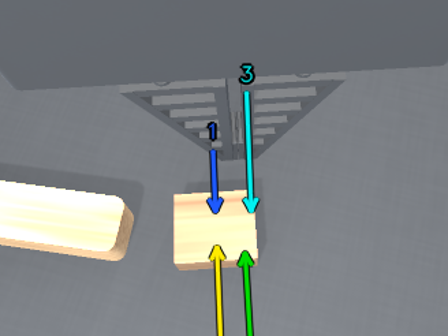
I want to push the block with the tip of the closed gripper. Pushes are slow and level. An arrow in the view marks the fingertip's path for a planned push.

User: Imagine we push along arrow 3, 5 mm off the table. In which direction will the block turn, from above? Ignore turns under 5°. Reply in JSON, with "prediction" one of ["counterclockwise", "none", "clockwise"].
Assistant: {"prediction": "clockwise"}
